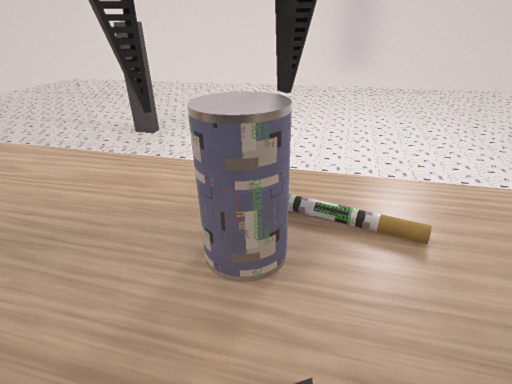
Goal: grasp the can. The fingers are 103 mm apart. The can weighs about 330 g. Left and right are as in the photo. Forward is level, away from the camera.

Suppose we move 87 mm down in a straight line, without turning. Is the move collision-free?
No
